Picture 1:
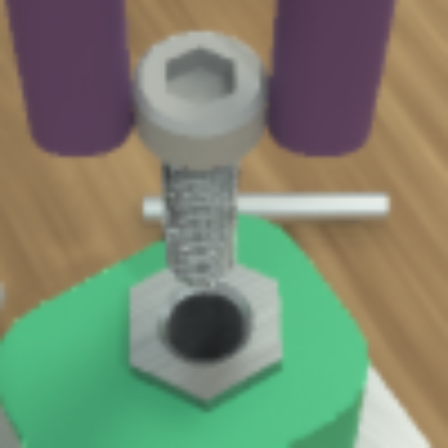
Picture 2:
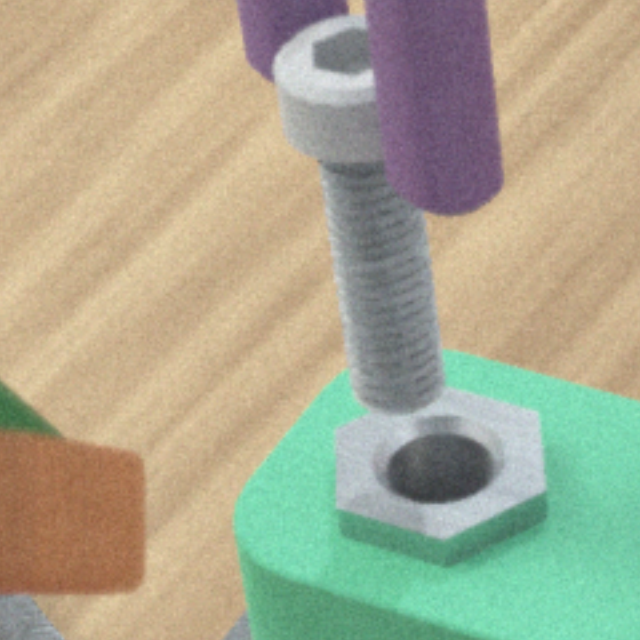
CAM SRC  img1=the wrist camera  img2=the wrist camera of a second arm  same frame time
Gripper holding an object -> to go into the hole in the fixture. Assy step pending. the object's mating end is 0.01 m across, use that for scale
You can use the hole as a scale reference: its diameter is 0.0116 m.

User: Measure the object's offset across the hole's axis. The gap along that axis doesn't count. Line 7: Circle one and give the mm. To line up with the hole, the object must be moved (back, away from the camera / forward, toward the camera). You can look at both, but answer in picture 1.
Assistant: Forward, toward the camera, 3.8 mm

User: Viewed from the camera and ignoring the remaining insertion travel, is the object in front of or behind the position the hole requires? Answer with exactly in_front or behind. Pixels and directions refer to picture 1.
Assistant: behind

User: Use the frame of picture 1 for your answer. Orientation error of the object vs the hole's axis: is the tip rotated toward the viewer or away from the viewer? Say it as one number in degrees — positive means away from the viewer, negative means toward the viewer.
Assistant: 1

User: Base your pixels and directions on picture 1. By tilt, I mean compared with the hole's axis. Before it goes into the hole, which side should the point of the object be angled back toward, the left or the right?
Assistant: It should be angled back toward the right.

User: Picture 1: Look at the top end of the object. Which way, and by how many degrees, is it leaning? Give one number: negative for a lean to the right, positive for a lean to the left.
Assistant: -3°
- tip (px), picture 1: x=200, y=258
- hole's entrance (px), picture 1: x=204, y=321
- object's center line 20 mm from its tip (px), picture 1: x=200, y=176
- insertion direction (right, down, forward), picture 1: [0.04, 0.38, 0.92]
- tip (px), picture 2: x=399, y=388
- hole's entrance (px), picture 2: x=438, y=459
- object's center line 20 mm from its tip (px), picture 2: x=377, y=227
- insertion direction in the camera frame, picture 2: [0.05, 0.70, 0.71]
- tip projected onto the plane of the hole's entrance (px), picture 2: x=408, y=473
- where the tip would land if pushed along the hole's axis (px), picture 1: x=204, y=299
